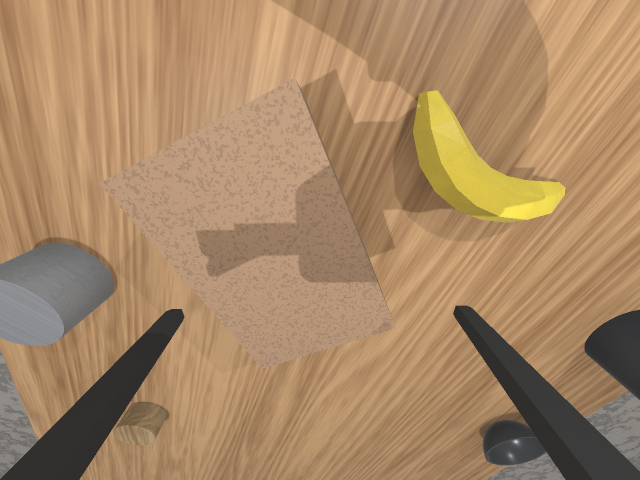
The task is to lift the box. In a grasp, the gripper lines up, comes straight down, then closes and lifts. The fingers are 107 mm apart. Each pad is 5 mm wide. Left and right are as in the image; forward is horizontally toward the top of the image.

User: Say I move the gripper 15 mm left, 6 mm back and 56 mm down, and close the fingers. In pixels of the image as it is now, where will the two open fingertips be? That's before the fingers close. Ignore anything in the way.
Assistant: [207, 253] and [380, 251]

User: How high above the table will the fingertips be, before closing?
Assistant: 44 mm

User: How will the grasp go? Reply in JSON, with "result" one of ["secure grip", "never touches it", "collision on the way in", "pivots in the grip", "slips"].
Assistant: {"result": "secure grip"}

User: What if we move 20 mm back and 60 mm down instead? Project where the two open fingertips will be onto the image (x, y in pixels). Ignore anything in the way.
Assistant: [238, 269] and [398, 267]

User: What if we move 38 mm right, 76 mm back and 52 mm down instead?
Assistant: [297, 338] and [440, 336]
